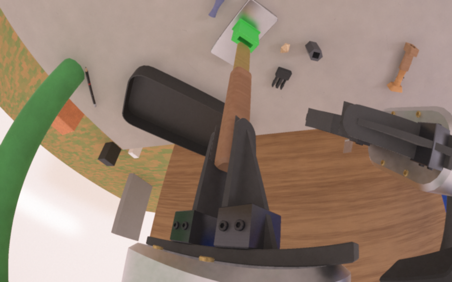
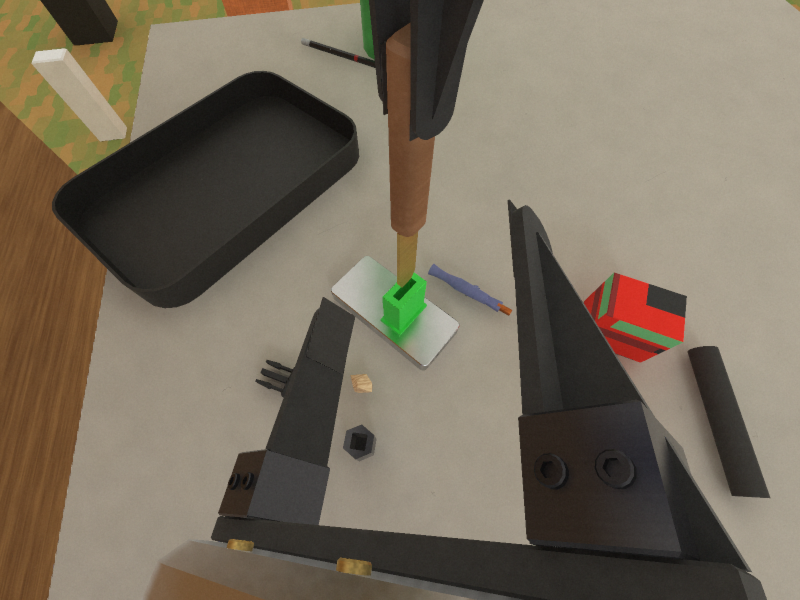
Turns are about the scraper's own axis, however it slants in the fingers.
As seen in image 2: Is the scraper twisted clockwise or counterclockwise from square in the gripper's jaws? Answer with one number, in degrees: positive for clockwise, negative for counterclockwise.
-15
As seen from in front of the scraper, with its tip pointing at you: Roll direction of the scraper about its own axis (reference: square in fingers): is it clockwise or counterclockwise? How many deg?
15° clockwise
